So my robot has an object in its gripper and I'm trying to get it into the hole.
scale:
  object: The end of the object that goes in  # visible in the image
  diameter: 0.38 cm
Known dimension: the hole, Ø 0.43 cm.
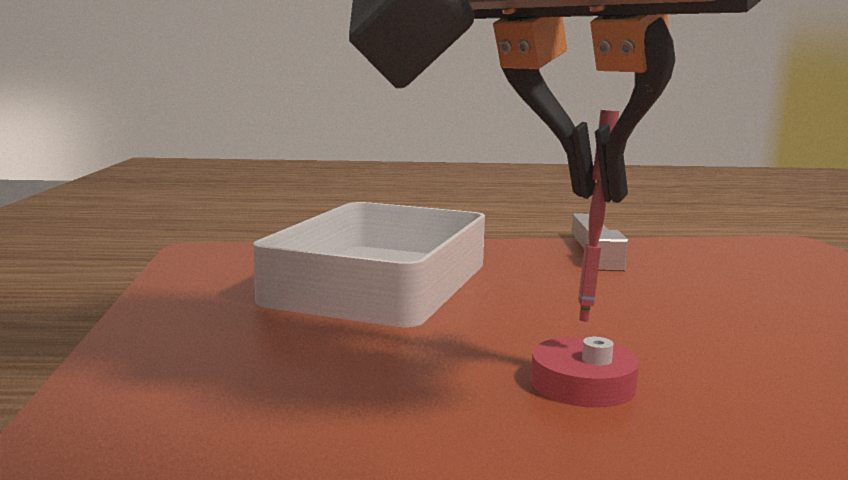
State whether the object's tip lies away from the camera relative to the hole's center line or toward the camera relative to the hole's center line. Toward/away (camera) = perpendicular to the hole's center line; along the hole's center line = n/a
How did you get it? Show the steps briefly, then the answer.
Leading end at (583, 320), hole at (598, 342)
Gap along the axis ≈ 5.5 mm
Pushed straight in, it lands at (582, 333)
Its miss has a component of 7.1 px away from the camera
Scale that way ≈ 0.91 px/mm
Offset = 7.1 / 0.91 = 7.8 mm
=> away

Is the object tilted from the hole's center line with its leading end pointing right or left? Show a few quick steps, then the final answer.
Leading end at (583, 320)
50 mm back along its center line: (599, 195)
If it were straight, that would be at (593, 195)
The difference has a component of 6.2 px right
At about 2.7 px/mm, that's 6.2 / 2.7 = 2.3 mm
Its tail end leans asin(2.3 / 50) = 3° that way, so its leading end points left
=> left

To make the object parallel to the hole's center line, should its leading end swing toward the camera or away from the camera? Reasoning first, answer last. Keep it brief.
If it were straight, the object would be seen about 70° from end-on
It's seen about 73° from end-on
Its tail end leans 73 - 70 = 3° away from the camera, so its leading end points toward the camera
=> away
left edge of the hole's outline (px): (592, 341)
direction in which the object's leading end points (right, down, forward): [-0.07, 0.97, 0.21]
